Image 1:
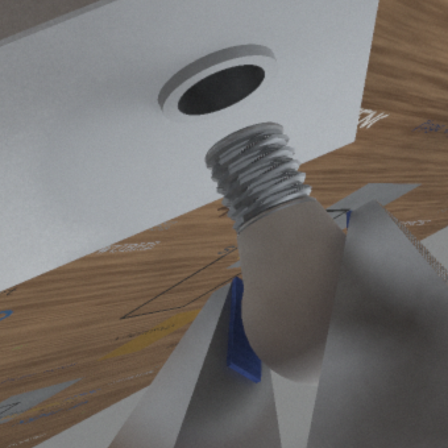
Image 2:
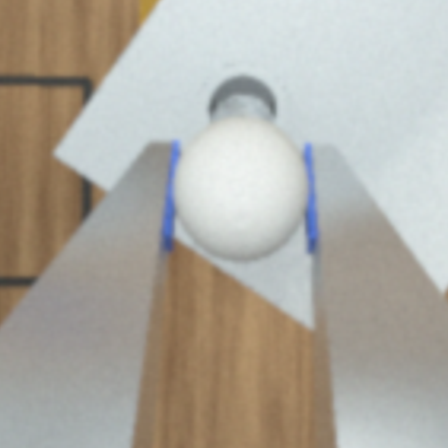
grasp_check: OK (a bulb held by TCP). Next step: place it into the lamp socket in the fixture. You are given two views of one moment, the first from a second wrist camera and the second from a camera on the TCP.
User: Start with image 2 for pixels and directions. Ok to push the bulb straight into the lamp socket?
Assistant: Yes. It's lined up and straight, so guide it straight in.
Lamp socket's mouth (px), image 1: x=221, y=90
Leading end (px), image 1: x=243, y=142
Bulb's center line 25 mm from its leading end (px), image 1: x=318, y=311
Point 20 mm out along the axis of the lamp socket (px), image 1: x=279, y=220
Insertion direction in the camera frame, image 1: [-0.40, -0.90, 0.19]
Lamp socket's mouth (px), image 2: x=242, y=108
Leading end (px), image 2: x=242, y=125
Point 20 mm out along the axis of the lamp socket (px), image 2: x=241, y=149
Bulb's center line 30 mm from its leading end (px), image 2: x=240, y=203
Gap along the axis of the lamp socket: 8.2 mm
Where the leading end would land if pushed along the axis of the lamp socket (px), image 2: x=242, y=110
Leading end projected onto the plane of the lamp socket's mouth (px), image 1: x=220, y=90
